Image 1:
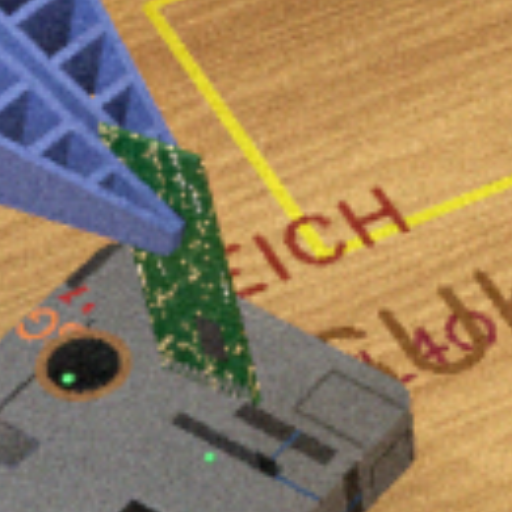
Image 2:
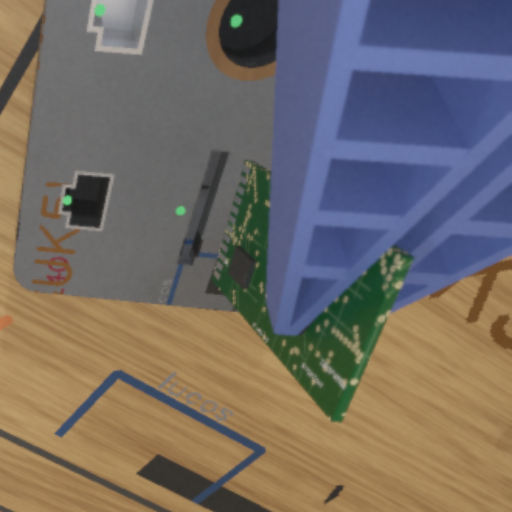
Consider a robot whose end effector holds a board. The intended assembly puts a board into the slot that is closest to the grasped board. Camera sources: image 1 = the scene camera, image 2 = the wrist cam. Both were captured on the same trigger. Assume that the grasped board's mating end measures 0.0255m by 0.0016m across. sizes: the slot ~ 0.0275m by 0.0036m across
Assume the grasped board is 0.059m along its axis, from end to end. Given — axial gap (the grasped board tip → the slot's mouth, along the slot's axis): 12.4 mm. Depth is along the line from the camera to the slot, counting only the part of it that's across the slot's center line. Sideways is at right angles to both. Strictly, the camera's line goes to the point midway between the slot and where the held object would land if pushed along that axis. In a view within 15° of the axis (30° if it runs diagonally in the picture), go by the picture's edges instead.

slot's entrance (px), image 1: x=225, y=443
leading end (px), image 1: x=212, y=386
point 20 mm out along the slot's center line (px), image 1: x=213, y=376
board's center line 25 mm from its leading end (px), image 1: x=186, y=285
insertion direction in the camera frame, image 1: [0.01, 0.55, 0.83]
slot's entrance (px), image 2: x=202, y=212
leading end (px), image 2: x=230, y=222
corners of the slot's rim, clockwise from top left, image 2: x=213, y=151, x=229, y=153, x=193, y=266, x=178, y=264
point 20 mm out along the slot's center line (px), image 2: x=218, y=255
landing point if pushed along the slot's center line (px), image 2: x=220, y=197
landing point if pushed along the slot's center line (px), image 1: x=220, y=426

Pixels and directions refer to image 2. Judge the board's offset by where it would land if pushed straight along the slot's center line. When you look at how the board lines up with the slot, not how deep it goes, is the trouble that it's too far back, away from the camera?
No

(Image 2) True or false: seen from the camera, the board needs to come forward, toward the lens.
False

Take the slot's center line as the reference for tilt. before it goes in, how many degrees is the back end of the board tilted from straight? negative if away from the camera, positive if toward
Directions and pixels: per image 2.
+6°

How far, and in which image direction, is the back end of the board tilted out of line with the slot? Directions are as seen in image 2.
10° to the right

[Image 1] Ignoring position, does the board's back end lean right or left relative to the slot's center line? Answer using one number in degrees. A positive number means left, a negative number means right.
4

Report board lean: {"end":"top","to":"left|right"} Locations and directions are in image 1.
{"end":"top","to":"left"}
